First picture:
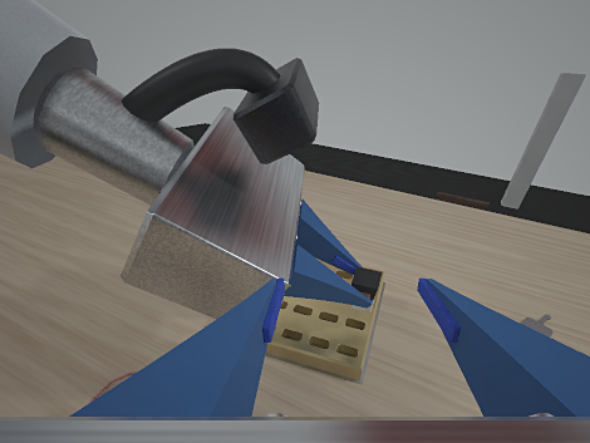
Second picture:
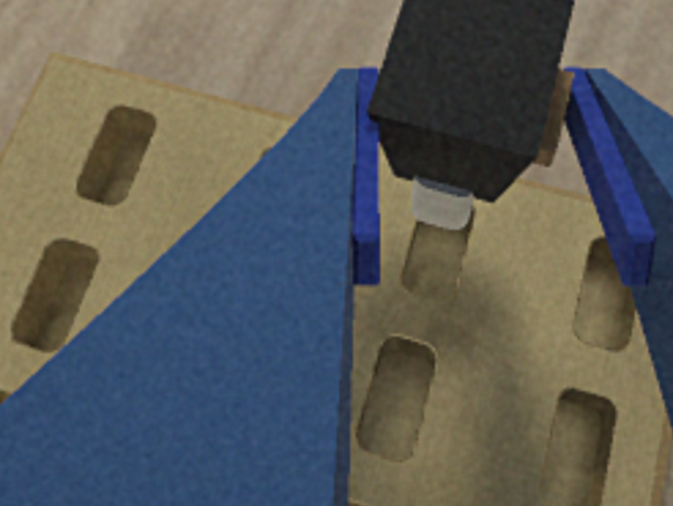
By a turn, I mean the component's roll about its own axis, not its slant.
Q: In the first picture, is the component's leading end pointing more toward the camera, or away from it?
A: Away
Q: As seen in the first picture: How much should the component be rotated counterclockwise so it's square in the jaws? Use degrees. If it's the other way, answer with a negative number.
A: 16
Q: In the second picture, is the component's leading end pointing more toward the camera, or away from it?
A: Away
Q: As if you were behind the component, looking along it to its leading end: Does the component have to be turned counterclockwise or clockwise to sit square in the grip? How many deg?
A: Counterclockwise, 16°
